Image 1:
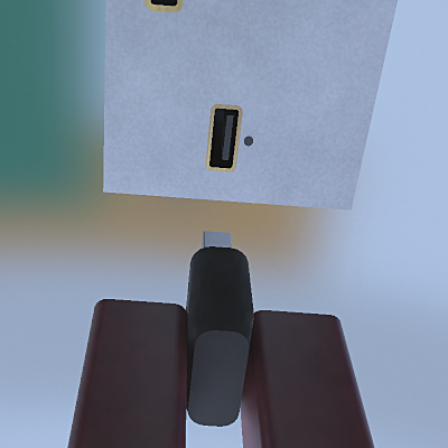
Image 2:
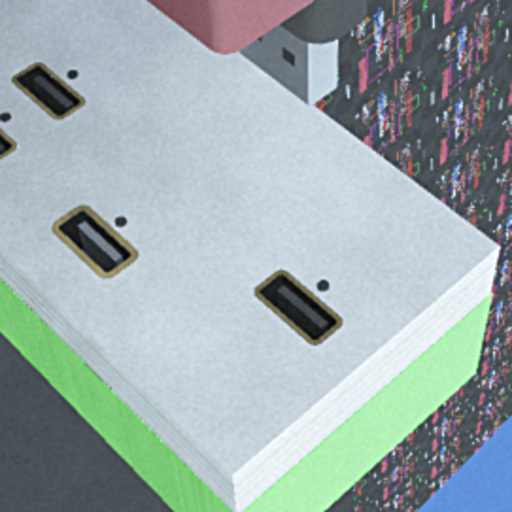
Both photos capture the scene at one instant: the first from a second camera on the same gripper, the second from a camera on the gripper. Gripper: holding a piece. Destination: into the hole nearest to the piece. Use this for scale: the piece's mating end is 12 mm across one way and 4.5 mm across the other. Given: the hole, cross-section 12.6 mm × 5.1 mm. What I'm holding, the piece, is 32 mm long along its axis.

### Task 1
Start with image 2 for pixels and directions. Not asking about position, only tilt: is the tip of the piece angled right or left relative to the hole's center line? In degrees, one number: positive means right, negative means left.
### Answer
0
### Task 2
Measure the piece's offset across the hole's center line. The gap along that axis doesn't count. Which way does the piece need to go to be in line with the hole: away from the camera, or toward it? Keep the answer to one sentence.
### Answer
It needs to go away from the camera.
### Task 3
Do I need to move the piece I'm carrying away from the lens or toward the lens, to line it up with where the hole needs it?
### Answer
I need to move it away from the lens.
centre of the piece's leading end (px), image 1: (213, 265)
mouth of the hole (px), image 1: (223, 139)
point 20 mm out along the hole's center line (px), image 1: (226, 174)
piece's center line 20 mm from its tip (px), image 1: (215, 330)
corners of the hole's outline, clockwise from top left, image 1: (214, 107), (239, 109), (232, 168), (209, 166)
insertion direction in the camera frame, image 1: [0.02, -0.63, 0.78]
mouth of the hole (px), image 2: (298, 306)
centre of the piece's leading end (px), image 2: (287, 70)
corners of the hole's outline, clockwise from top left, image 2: (257, 291), (281, 272), (339, 322), (315, 342)
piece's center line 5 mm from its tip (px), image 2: (286, 39)
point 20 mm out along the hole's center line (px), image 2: (297, 227)
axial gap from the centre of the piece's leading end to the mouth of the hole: 54 mm
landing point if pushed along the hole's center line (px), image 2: (292, 326)
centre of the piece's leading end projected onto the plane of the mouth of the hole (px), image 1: (208, 146)
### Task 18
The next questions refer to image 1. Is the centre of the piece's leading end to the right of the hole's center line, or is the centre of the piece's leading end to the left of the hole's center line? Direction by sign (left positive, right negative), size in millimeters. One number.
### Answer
3
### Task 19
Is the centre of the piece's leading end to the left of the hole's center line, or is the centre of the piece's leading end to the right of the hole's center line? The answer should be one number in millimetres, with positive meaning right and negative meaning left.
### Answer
-3
